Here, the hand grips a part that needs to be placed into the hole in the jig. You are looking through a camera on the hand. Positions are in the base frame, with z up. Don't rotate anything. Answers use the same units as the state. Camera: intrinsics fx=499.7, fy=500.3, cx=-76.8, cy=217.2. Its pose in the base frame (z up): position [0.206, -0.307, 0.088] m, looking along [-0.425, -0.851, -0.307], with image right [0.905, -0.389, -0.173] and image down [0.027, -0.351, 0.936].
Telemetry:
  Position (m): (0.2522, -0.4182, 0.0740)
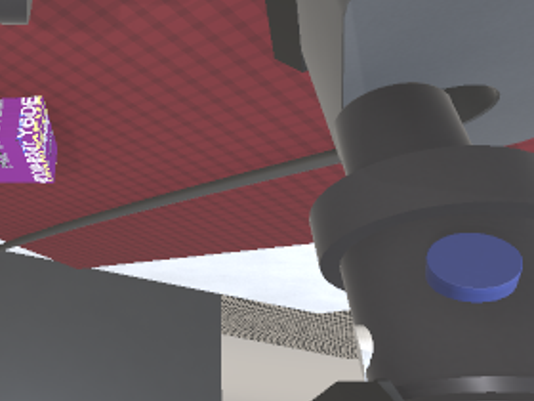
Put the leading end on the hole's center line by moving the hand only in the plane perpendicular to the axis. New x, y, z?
(0.2657, -0.4317, 0.0723)
